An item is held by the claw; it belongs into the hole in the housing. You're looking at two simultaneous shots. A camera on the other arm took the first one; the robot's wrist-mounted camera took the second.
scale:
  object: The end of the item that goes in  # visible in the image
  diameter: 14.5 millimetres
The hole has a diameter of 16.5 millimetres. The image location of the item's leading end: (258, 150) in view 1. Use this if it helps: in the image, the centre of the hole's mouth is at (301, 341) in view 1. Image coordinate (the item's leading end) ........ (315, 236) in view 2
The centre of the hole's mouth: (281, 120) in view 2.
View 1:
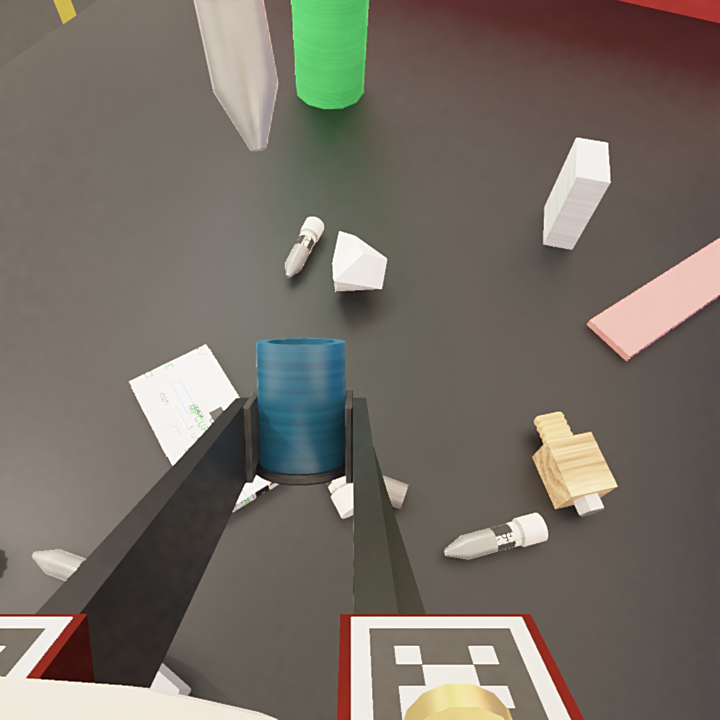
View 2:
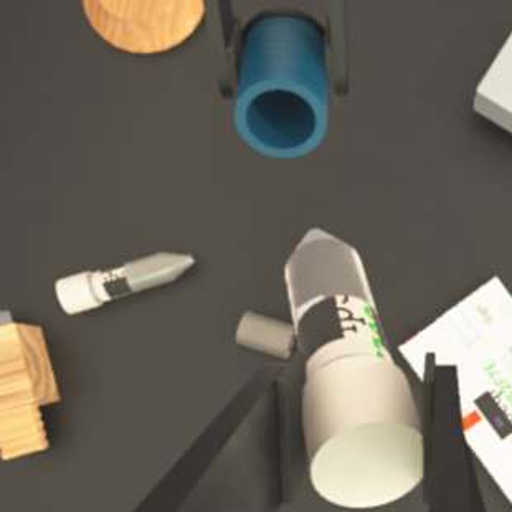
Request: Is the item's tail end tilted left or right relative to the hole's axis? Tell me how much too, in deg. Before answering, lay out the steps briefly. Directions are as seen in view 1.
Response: Leading end at (258, 150)
20 mm back along its center line: (239, 52)
If it were straight, that would be at (256, 56)
The difference has a component of 16.4 px left
At about 4.62 px/mm, that's 16.4 / 4.62 = 3.5 mm
Its tail end leans asin(3.5 / 20) = 10° that way, so its leading end points right
Answer: Left, 10 degrees
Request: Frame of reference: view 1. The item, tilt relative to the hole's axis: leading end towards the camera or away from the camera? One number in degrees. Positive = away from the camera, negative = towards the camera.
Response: +8
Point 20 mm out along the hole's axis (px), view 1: (300, 257)
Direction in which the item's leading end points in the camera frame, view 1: [0.16, 0.94, 0.29]
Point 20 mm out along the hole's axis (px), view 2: (276, 171)
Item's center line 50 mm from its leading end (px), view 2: (355, 398)
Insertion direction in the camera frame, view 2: [-0.09, -0.74, 0.67]
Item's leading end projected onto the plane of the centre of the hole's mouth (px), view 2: (319, 114)
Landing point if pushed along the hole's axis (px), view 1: (262, 342)
